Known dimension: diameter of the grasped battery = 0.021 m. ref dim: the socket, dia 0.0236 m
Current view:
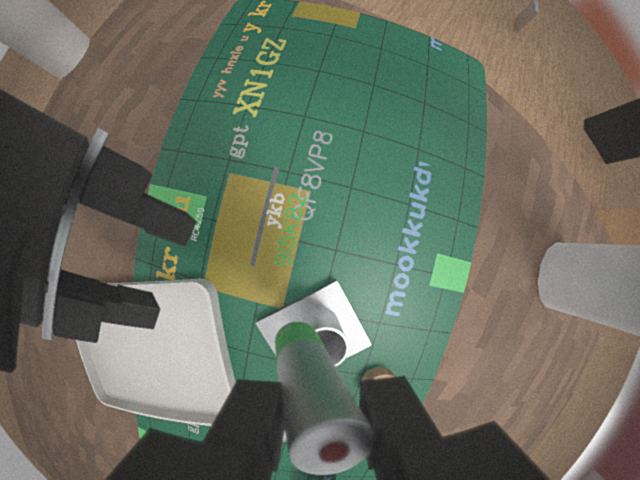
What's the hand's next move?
Swing the grasped battery's back end 8 deg left, pivoting on its tip. Move the grasped battery 14 mm right and 12 mm farther from the camera. Then push it straight in.

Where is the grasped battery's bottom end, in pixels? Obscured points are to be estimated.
[296, 341]

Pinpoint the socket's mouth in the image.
[325, 349]

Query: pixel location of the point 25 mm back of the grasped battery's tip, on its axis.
[304, 366]

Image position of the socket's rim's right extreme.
[346, 347]

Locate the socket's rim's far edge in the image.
[326, 367]

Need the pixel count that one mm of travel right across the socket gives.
1.8

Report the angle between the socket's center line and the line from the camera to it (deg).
26

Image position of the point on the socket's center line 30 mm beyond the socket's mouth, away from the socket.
[330, 377]

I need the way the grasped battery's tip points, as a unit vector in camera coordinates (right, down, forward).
[-0.20, -0.02, 0.98]

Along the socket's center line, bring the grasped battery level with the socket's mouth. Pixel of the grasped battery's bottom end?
[297, 330]

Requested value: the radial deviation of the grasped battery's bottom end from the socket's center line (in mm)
19
